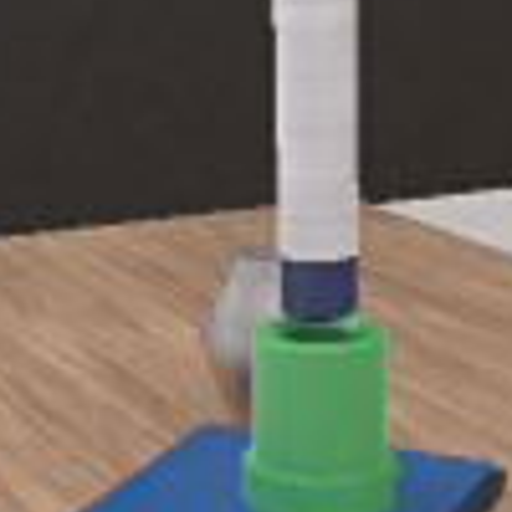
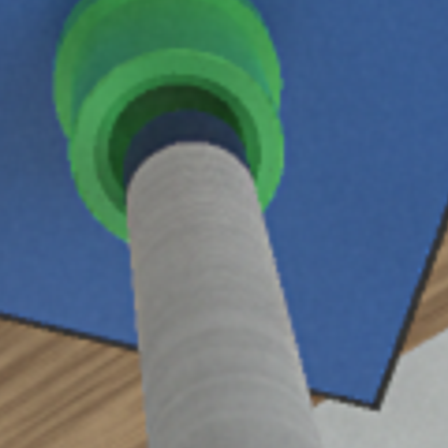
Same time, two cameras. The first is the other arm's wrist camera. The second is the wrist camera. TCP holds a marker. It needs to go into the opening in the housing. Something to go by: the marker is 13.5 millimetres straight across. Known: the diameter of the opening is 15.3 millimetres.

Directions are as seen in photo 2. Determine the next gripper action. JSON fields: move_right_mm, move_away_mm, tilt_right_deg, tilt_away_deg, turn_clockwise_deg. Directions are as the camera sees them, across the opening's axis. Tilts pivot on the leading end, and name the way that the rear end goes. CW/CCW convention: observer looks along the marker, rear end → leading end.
{"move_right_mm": -0.6, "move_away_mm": -0.3, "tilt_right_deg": 0, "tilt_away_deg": -1, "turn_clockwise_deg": 0}

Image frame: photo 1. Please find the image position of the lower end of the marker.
(319, 313)

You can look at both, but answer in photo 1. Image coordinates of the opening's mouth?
(320, 329)

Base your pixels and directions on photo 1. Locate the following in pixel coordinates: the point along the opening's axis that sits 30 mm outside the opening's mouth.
(322, 164)

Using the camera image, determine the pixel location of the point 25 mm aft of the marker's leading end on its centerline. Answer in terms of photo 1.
(317, 174)

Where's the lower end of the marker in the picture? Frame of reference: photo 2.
(185, 166)

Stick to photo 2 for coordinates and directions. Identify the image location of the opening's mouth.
(177, 154)

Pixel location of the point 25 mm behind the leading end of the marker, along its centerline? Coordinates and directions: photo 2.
(201, 257)

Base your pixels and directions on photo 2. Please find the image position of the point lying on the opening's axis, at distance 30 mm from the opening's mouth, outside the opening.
(192, 257)

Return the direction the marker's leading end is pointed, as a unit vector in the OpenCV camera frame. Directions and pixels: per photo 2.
[-0.12, -0.45, 0.88]

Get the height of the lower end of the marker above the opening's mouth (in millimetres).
3.3

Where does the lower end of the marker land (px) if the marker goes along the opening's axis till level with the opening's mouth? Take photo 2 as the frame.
(183, 156)

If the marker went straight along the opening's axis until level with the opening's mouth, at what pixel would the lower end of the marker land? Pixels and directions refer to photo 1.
(319, 330)

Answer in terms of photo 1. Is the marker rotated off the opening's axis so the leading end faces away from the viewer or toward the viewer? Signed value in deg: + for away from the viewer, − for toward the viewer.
0

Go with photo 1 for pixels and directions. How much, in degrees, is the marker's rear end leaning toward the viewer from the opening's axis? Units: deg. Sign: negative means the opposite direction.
0
